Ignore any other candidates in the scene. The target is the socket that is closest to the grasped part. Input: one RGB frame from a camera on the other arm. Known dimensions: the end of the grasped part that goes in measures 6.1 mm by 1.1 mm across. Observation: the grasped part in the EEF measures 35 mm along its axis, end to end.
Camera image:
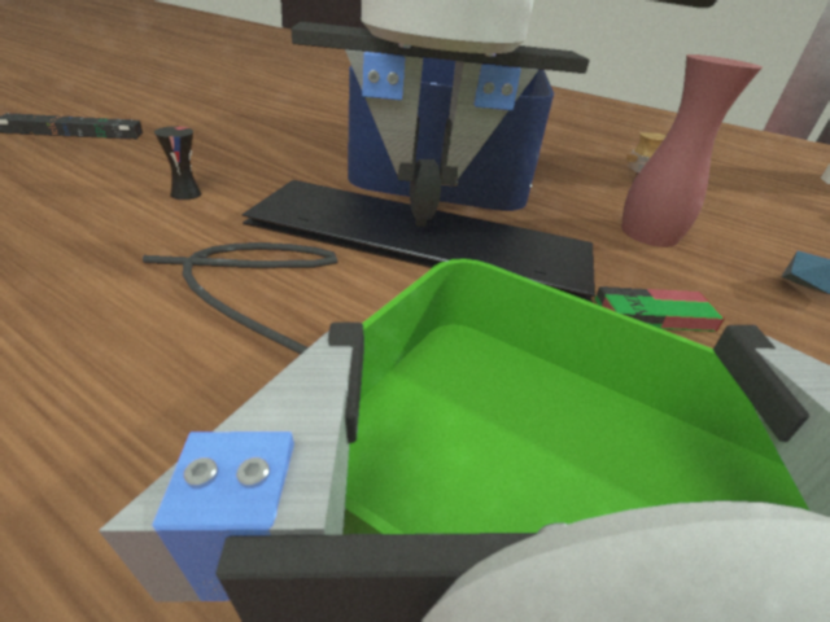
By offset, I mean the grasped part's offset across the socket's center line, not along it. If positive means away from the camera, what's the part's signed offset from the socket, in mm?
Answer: +4.9 mm
